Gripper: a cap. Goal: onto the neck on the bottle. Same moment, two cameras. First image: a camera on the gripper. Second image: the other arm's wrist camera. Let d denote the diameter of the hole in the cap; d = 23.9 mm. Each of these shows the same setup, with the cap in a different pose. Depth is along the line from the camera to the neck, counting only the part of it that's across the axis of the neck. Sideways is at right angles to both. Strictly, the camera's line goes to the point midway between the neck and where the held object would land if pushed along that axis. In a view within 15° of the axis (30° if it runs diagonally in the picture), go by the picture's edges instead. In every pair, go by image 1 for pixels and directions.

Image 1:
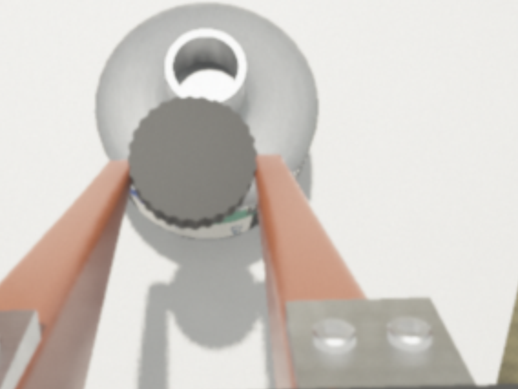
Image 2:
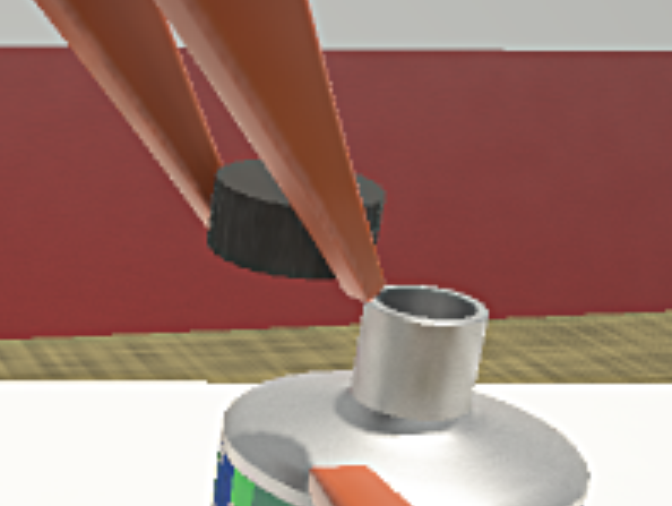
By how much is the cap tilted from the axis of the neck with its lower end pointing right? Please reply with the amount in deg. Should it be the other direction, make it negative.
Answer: -2.4
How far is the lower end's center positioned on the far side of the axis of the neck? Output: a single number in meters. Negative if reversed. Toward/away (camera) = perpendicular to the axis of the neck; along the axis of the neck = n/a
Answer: -0.0320
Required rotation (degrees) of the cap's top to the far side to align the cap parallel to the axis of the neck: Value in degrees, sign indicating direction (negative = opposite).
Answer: +0.3
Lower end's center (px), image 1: [192, 169]
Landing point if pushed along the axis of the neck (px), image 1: [193, 181]
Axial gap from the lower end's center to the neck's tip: 0.0123 m

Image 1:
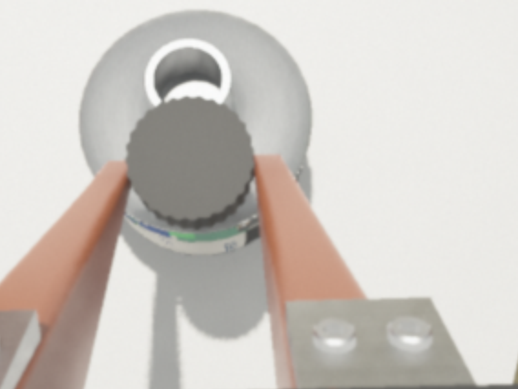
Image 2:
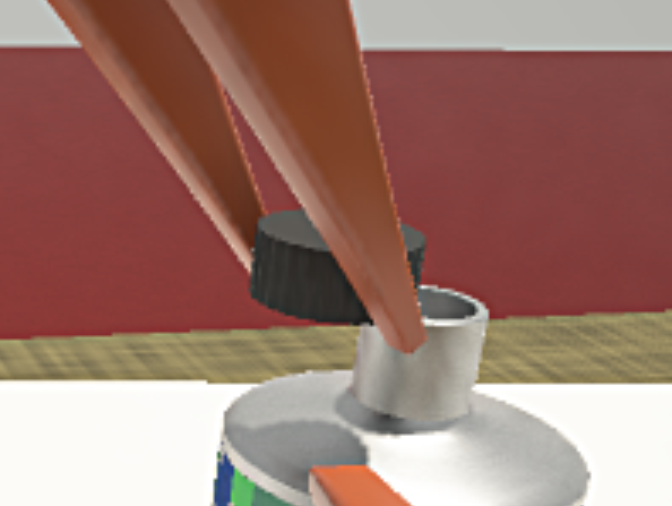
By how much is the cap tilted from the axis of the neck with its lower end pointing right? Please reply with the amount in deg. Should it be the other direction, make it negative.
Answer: +0.9
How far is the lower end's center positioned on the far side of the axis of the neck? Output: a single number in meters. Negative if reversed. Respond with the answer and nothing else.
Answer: -0.0253
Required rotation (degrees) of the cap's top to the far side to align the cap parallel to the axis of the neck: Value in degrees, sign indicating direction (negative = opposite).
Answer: -0.3
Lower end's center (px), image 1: [193, 169]
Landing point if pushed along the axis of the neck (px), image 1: [194, 173]
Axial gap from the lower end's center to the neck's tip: 0.0043 m

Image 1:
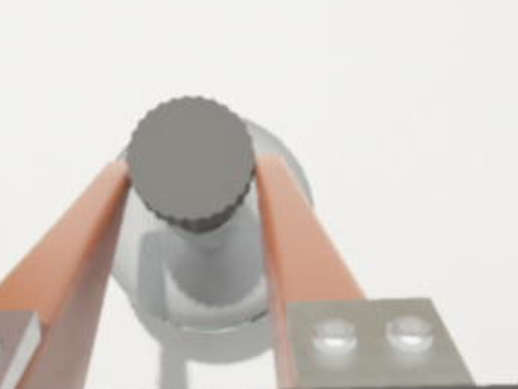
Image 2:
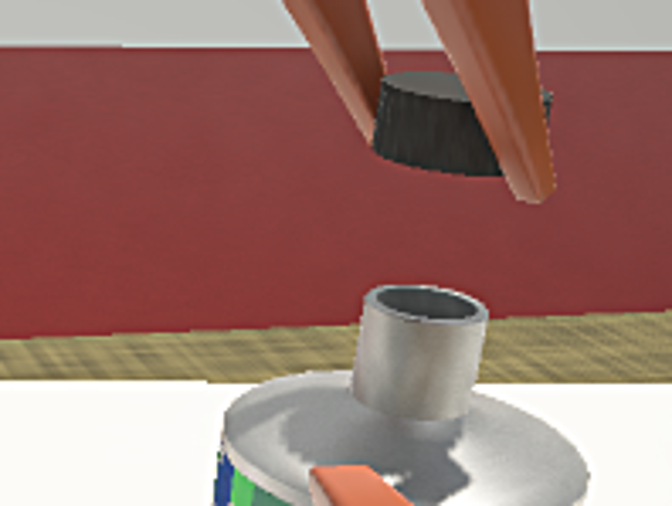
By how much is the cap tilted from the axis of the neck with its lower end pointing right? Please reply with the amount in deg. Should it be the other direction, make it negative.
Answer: 0.0
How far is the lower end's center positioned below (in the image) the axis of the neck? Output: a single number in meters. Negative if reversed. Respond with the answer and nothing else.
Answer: 0.0000
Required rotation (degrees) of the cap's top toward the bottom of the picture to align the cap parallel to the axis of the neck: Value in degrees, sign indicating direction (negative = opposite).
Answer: 0.0
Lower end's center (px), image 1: [193, 169]
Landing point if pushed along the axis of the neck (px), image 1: [199, 194]
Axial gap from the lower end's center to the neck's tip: 0.0280 m

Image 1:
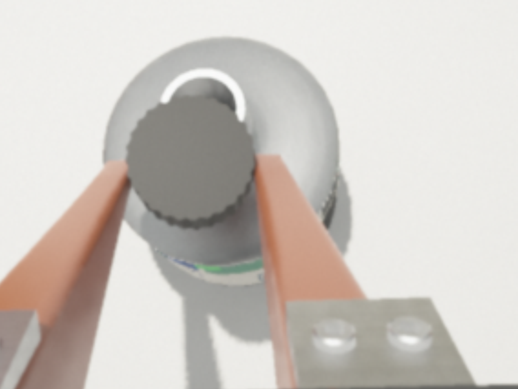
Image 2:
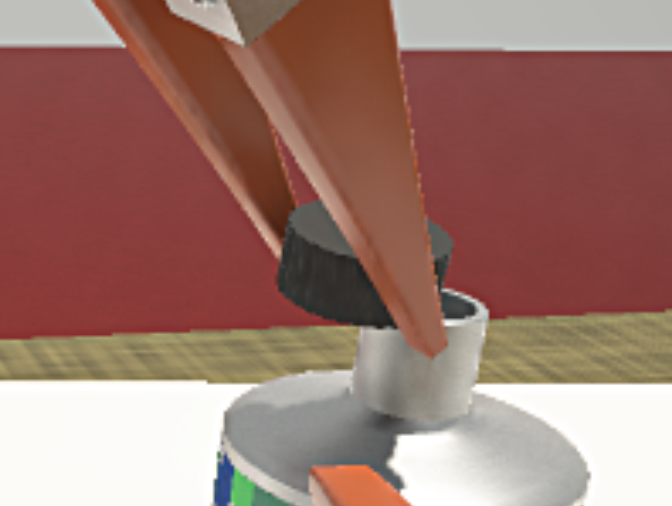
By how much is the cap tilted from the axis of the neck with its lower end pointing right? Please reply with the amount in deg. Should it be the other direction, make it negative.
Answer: -5.1
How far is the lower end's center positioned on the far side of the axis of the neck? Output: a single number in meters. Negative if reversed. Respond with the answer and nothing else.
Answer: -0.0143
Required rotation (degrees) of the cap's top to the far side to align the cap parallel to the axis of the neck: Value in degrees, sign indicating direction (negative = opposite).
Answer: +4.4
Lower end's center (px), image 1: [193, 169]
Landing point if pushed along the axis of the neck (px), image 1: [195, 173]
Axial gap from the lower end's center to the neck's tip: 0.0034 m
